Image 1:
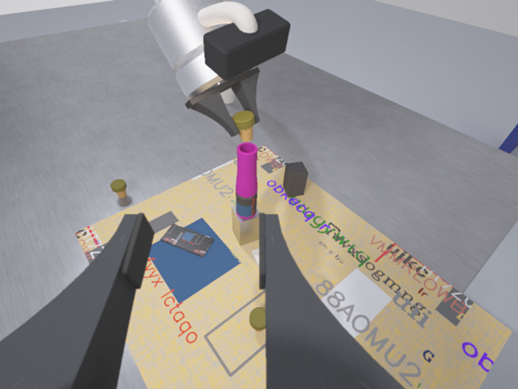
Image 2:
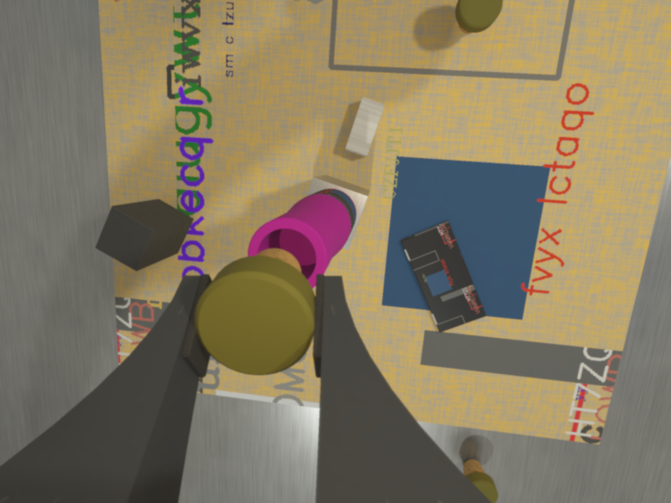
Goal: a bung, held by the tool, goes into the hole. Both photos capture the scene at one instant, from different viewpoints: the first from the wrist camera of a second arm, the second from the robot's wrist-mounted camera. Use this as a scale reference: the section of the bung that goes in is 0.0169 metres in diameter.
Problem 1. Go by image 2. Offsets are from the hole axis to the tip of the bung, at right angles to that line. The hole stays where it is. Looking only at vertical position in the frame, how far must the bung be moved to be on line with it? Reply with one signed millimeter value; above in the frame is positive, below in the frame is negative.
+1 mm

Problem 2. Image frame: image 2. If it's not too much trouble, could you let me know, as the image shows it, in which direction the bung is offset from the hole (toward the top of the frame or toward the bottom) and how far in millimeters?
Toward the bottom of the frame, 1 mm

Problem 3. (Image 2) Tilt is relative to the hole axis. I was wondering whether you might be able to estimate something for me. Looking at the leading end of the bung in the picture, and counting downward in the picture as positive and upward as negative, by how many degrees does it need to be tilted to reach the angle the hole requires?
+8.2°

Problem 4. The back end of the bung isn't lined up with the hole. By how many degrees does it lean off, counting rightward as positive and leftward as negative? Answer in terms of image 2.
+5.5°

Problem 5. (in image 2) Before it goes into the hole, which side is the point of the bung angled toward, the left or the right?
It's angled toward the left.
